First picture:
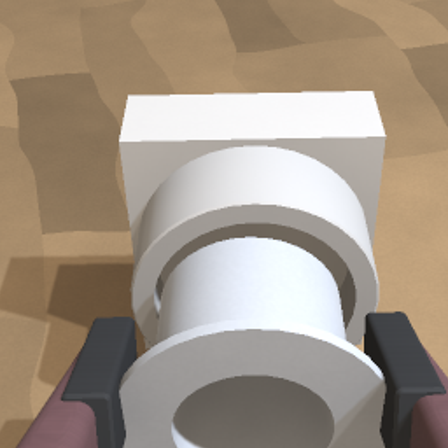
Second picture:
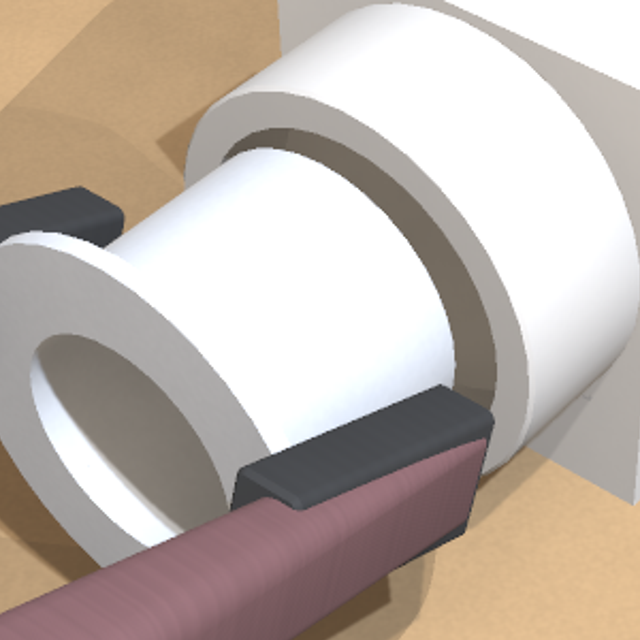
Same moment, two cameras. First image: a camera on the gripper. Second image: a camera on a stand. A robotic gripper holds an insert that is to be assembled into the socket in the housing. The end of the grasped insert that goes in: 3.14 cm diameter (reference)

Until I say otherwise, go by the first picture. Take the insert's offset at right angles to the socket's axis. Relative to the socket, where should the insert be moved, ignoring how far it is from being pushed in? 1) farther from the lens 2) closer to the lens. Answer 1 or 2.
1
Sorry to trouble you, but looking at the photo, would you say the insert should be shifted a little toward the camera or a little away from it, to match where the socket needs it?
away
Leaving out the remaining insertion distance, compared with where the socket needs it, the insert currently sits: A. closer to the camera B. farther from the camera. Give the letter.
A
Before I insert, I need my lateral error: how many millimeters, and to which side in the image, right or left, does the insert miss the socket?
0.9 mm, left
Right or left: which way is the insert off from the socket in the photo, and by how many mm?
Left, 0.9 mm
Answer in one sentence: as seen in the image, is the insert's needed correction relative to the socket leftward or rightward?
Its needed correction is rightward.
